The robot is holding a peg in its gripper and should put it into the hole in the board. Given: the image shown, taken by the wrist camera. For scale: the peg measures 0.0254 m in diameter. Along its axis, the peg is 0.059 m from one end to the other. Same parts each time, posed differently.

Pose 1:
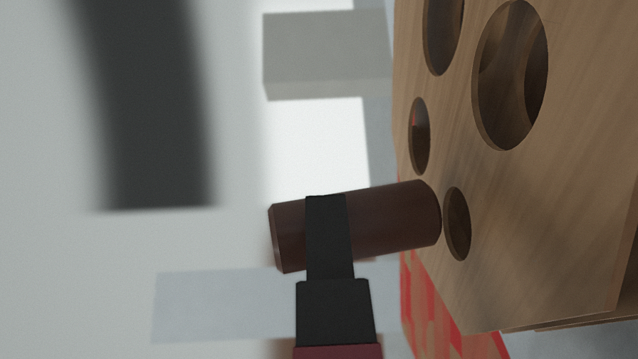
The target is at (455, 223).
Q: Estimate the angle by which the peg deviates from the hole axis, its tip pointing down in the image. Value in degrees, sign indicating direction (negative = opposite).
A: -7

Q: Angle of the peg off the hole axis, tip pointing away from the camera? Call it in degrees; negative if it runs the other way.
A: 6

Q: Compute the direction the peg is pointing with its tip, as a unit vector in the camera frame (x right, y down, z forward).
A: [0.98, -0.16, 0.12]

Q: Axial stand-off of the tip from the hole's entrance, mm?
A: 8.3 mm

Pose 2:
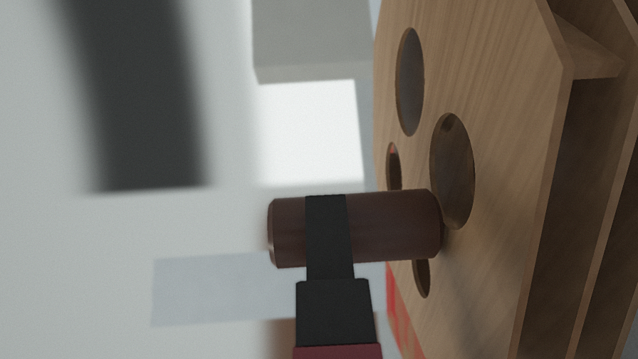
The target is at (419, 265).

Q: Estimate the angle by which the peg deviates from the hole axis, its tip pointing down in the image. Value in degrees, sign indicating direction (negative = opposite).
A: 0

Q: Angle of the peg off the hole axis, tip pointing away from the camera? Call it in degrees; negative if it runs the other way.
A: 0

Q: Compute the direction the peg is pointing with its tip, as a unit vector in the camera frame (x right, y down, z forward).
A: [1.00, -0.06, 0.02]

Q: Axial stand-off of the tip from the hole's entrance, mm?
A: 1.2 mm

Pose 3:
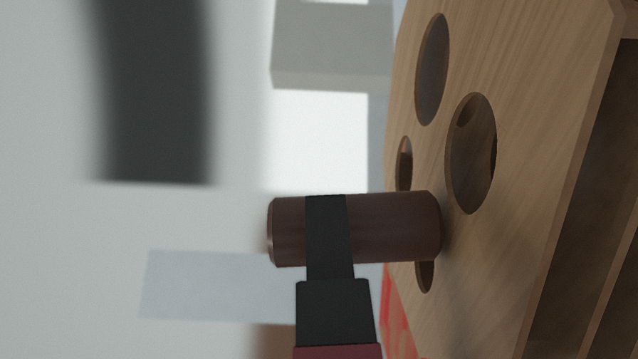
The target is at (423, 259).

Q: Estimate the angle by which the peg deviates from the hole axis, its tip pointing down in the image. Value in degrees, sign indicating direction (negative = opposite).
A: -5

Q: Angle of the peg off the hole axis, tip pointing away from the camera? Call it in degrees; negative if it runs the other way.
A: -1

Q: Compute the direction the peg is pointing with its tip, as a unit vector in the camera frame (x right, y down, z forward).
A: [1.00, -0.05, 0.01]

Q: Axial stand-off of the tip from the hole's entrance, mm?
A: 2.7 mm

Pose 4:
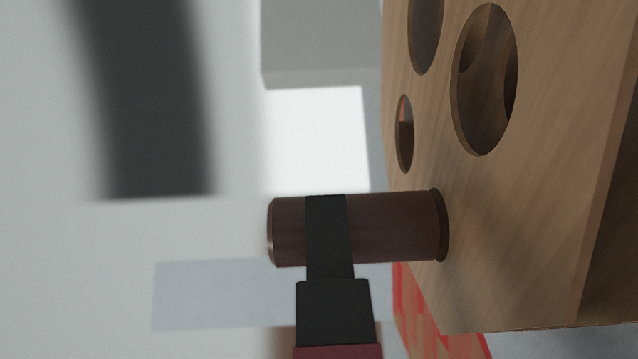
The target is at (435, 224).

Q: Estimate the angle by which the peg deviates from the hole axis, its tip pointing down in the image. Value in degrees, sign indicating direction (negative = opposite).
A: 0

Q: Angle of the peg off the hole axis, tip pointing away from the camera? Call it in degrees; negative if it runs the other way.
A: 0

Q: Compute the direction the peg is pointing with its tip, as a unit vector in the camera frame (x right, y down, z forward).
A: [1.00, -0.05, 0.01]

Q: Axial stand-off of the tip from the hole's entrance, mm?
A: 0.9 mm

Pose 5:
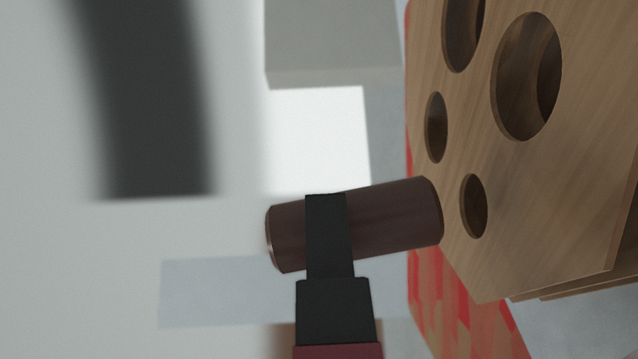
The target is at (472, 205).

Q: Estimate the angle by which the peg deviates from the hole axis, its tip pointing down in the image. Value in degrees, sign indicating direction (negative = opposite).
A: -8

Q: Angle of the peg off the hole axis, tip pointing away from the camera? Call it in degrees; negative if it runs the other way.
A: -4

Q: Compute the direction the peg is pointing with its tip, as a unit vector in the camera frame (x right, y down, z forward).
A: [0.98, -0.20, -0.05]

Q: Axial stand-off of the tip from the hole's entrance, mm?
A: 21.7 mm

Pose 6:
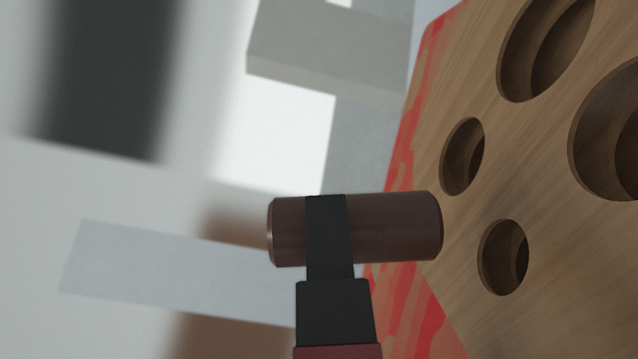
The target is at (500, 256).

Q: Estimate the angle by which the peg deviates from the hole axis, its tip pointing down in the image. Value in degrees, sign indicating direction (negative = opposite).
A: -14

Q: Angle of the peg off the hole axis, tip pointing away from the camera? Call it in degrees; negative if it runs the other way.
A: -9

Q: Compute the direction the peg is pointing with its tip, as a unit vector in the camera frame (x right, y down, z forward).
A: [1.00, -0.05, 0.01]

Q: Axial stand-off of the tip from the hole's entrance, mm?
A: 22.5 mm
